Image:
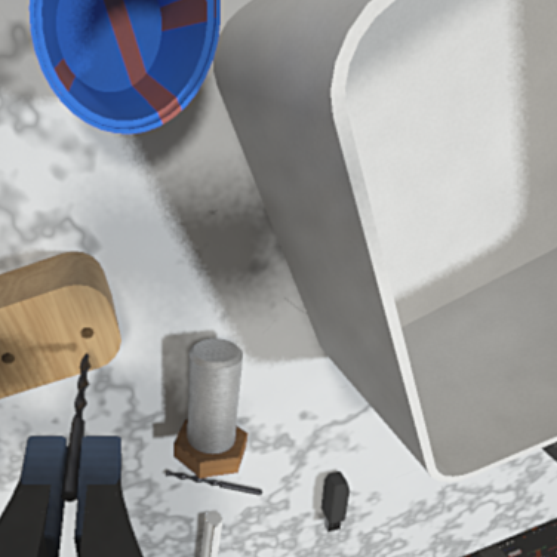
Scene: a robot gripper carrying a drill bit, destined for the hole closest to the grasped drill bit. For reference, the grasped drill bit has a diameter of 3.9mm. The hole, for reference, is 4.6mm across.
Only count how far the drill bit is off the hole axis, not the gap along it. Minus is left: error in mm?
-1 mm
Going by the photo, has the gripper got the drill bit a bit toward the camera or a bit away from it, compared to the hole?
A bit away from the camera, 5 mm.
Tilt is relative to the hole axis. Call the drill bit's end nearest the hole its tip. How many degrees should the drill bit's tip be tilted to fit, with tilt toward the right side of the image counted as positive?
-7°
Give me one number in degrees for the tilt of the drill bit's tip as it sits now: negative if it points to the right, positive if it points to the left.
-7°
